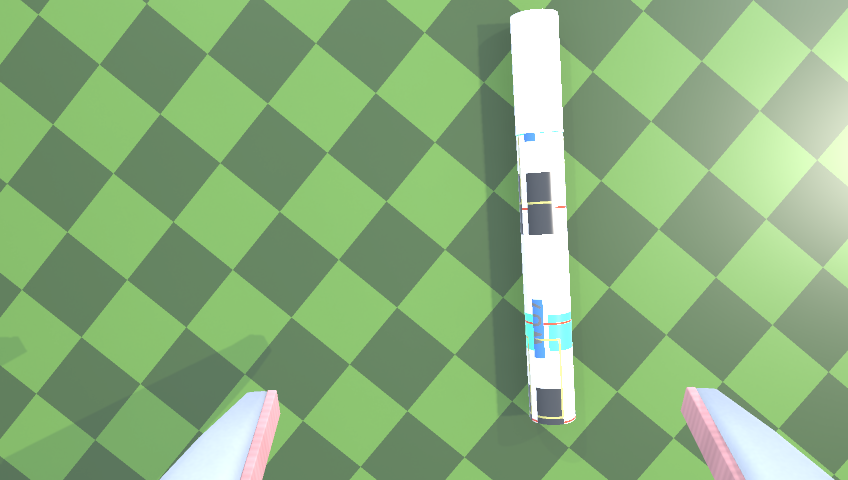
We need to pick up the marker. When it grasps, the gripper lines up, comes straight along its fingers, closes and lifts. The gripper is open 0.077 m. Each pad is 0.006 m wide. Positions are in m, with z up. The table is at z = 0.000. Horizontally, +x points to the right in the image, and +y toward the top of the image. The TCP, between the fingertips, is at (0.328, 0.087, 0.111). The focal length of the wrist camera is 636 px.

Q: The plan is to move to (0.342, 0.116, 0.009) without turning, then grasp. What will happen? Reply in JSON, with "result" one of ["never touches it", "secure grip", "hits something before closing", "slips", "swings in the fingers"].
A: {"result": "secure grip"}

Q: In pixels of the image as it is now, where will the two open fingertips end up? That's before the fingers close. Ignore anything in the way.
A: (386, 225) and (608, 223)

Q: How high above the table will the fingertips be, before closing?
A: 0.009 m
